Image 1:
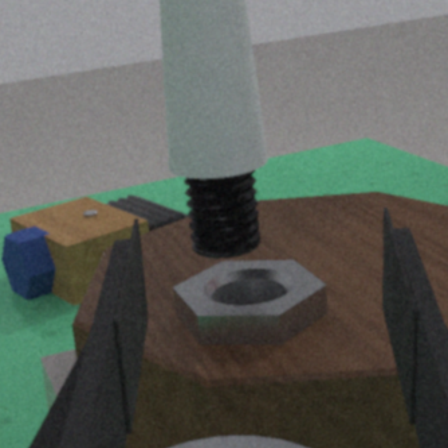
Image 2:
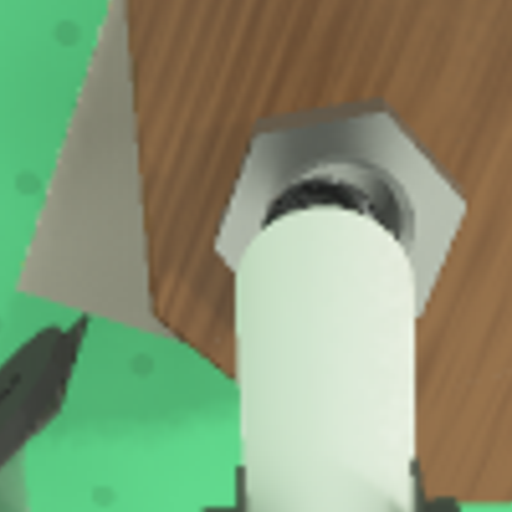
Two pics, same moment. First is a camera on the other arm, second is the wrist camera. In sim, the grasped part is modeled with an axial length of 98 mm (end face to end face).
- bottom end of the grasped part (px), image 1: [226, 246]
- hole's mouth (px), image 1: [248, 286]
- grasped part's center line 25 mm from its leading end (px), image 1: [215, 137]
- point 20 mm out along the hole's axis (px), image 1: [240, 200]
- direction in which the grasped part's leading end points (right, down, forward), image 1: [0.09, 0.97, 0.22]
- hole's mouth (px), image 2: [339, 227]
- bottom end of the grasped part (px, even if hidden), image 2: [322, 231]
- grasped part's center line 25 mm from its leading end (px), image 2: [324, 310]
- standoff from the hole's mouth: 9 mm
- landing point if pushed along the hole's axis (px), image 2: [320, 204]
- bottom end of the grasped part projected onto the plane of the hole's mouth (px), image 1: [230, 286]

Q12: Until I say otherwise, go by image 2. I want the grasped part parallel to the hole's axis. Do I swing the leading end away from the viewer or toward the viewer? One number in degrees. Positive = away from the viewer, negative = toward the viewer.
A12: 0

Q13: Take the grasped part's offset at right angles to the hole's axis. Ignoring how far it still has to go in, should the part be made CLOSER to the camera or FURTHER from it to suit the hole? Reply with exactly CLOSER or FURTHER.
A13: FURTHER

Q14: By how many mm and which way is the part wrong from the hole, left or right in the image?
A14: 2 mm left

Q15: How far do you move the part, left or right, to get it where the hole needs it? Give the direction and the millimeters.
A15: 2 mm right
